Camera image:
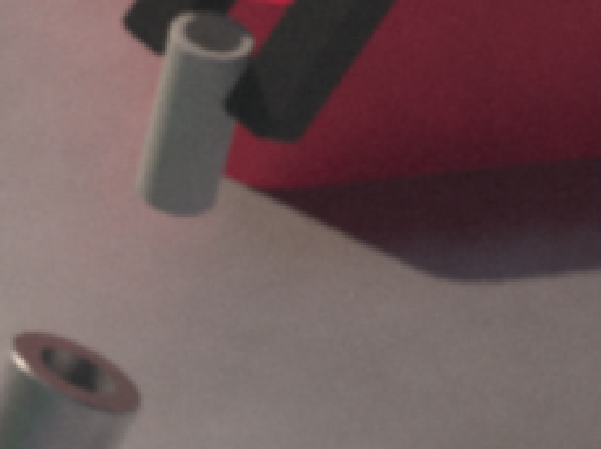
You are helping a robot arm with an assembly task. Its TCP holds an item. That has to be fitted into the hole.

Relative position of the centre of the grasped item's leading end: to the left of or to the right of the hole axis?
right
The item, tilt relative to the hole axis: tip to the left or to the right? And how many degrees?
11° right
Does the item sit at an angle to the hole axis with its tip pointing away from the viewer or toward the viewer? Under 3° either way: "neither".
away
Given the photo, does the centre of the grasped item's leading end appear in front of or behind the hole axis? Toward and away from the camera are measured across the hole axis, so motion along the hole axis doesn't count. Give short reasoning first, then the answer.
Tip at (176, 190), hole at (77, 370)
Gap along the axis ≈ 35.4 mm
Pushed straight in, it lands at (79, 380)
Its miss has a component of 7.6 px toward the viewer
Scale that way ≈ 2.29 px/mm
Offset = 7.6 / 2.29 = 3.3 mm
Answer: in front
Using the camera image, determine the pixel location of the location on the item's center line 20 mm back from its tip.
(200, 88)
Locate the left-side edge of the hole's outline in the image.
(40, 351)
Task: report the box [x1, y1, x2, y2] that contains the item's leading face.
[135, 165, 216, 216]
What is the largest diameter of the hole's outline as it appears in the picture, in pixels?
82
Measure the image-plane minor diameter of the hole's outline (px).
30
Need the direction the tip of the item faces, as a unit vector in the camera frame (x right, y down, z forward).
[-0.14, 0.80, 0.58]
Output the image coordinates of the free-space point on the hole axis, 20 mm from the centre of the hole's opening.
(130, 265)
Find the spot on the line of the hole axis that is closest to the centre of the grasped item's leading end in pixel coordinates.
(172, 181)
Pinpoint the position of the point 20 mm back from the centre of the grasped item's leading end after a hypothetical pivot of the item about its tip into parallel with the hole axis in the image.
(232, 80)
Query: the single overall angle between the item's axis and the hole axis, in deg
23
